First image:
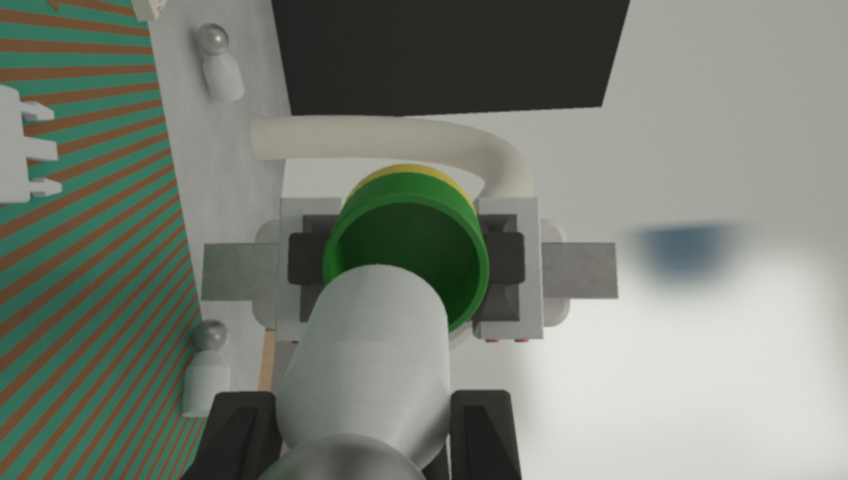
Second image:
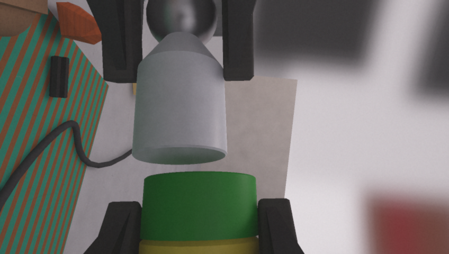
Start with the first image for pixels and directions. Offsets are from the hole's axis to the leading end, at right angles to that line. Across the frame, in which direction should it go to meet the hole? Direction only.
right
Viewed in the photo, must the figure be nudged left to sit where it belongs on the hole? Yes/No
No
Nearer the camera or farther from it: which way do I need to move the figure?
Nearer the camera.
